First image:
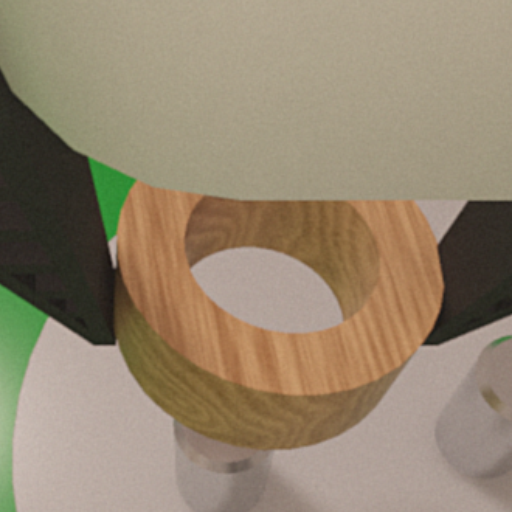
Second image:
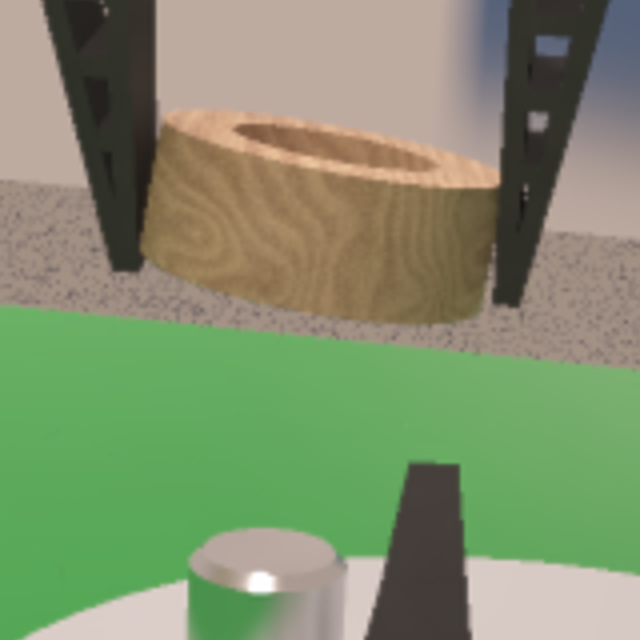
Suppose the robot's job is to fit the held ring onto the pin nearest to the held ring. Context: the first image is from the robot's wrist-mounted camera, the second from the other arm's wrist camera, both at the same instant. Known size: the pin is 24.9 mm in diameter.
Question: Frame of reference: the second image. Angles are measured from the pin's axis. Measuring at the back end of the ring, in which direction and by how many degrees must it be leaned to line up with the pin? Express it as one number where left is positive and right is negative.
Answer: +7°

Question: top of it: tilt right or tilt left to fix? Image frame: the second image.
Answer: left

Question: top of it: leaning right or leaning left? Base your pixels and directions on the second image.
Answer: right

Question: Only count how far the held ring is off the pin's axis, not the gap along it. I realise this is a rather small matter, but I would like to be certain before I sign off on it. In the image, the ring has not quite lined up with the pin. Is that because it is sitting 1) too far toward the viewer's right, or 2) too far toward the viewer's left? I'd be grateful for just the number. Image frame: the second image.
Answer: 1

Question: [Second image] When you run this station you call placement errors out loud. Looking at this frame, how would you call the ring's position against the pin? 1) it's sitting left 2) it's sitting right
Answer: 2
